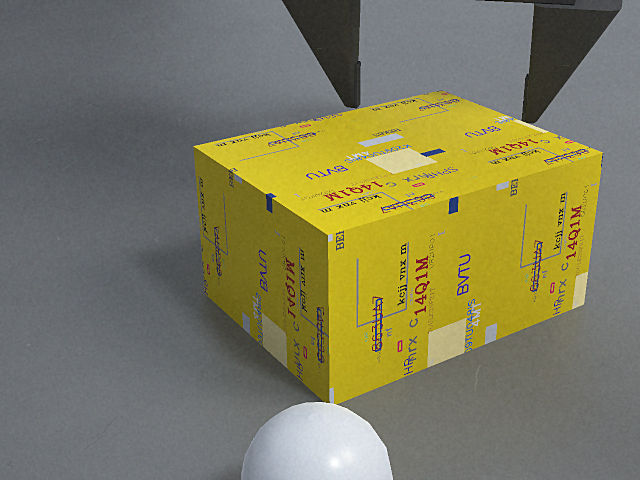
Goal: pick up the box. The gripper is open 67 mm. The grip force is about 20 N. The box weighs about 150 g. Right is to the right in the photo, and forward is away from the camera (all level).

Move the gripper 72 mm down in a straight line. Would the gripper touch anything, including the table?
Yes
